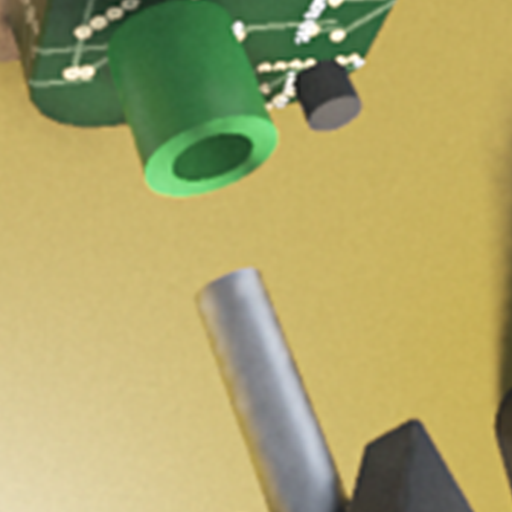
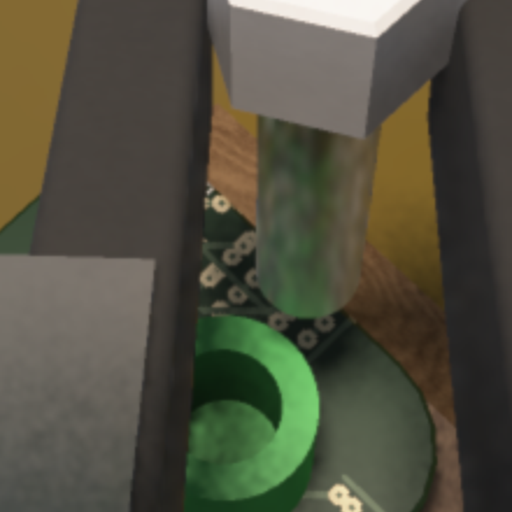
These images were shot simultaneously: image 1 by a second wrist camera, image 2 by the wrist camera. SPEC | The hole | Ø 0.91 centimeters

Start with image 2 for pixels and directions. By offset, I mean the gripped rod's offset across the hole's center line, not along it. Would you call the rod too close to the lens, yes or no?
No
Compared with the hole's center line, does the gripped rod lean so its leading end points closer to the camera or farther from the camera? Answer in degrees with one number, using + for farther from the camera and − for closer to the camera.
-4.1
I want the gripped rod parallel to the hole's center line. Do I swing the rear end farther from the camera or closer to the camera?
Closer
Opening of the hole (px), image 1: (213, 157)
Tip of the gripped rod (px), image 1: (227, 286)
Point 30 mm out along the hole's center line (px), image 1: (308, 421)
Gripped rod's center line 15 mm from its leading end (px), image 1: (276, 417)
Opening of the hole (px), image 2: (223, 406)
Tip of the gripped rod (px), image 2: (308, 269)
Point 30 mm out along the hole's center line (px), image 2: (215, 283)
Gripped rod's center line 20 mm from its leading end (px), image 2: (317, 146)
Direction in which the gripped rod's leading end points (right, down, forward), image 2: [0.07, 0.44, 0.89]
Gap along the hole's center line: 10.4 mm
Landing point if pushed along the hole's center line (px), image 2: (304, 312)
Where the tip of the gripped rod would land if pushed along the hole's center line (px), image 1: (200, 205)
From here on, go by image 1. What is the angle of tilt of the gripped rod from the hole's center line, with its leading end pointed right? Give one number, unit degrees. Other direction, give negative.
-1.3
